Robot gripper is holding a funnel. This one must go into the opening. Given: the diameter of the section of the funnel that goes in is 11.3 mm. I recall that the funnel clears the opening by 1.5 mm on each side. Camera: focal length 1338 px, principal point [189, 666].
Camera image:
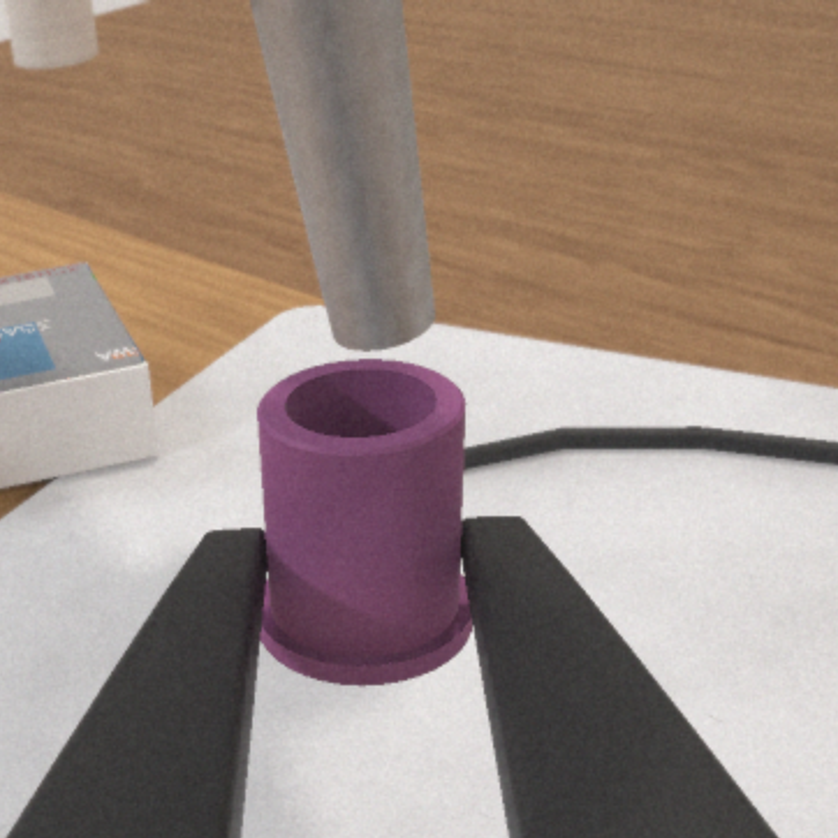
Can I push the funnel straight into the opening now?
Not yet. Swing the funnel's rear end 9 degrees to the right and 5 degrees further from the camera, pivoting on its tip. Move the funnel 2.2 mm to the left and 4.9 mm further from the camera. Then guide it straight in.

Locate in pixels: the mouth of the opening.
[360, 401]

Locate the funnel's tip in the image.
[383, 323]

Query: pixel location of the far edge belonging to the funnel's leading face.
[381, 299]

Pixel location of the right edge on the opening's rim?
[436, 398]

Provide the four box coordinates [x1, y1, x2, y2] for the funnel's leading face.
[332, 297, 435, 351]

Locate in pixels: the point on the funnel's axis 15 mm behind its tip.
[353, 157]

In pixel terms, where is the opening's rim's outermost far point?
[360, 369]

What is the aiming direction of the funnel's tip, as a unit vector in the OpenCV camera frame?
[0.25, 0.73, 0.64]

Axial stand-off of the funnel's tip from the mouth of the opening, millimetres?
9.8 mm

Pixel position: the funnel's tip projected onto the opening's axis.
[358, 303]

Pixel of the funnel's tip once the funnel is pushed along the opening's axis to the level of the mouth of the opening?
[383, 424]
